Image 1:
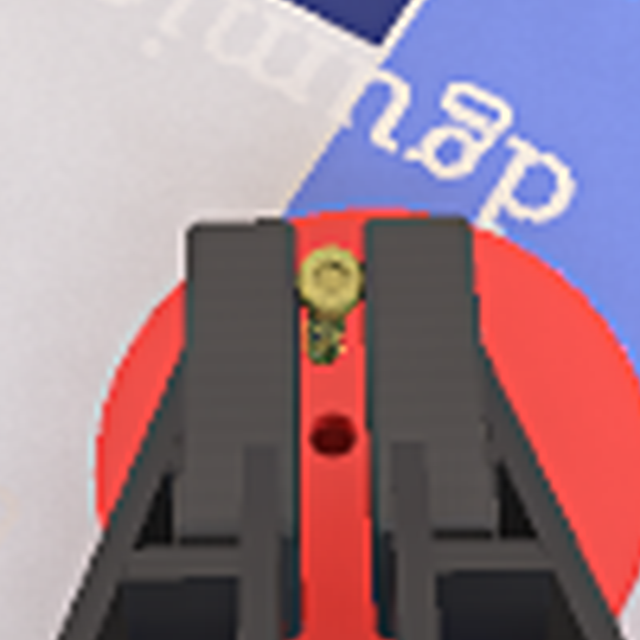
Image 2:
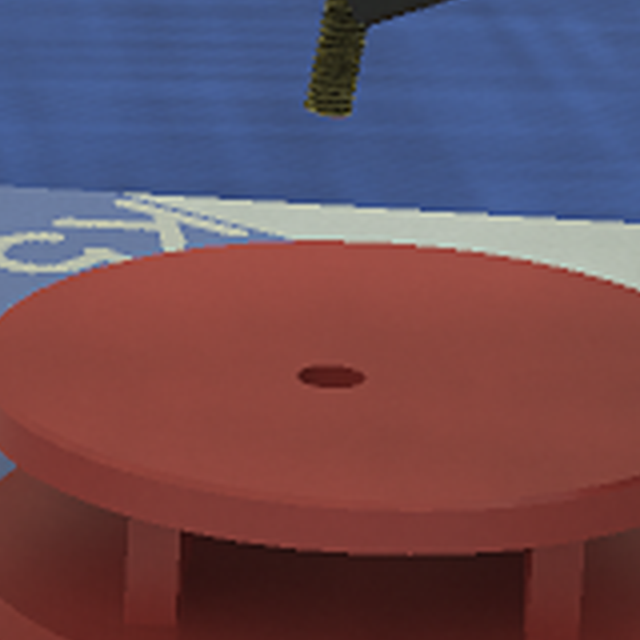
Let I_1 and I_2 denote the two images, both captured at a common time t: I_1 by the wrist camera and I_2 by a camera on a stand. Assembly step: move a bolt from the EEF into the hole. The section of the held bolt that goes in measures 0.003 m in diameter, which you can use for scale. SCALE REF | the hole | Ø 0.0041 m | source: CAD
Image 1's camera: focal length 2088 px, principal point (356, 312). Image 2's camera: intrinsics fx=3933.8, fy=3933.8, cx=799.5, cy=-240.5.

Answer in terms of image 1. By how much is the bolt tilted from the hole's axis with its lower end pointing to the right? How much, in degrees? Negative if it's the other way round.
-2
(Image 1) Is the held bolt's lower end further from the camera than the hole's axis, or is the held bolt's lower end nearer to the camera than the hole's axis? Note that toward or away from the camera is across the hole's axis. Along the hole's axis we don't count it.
further
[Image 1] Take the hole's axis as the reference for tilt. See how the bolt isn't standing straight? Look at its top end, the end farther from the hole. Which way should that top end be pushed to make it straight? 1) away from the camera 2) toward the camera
1
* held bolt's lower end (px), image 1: (321, 348)
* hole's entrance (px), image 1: (332, 435)
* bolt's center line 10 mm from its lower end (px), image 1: (326, 314)
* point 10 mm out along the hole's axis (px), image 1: (333, 394)
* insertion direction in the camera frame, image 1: [-0.01, 0.39, 0.92]
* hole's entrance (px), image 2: (331, 376)
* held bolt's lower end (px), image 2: (327, 110)
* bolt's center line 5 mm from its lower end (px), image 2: (343, 30)
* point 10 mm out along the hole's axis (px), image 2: (341, 219)
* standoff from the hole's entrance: 17 mm
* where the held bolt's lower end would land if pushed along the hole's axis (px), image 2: (310, 380)
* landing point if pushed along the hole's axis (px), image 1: (322, 422)
